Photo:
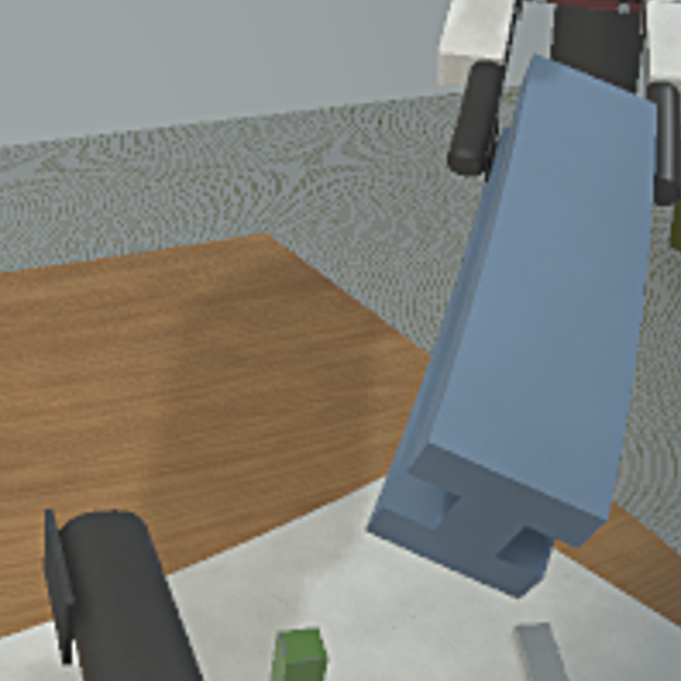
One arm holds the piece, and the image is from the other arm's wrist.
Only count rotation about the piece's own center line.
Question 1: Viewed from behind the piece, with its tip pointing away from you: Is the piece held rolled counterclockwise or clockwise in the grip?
Counterclockwise

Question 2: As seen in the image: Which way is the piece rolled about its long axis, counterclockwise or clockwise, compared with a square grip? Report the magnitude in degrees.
17° clockwise

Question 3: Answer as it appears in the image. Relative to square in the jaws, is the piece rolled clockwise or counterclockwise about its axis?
Clockwise
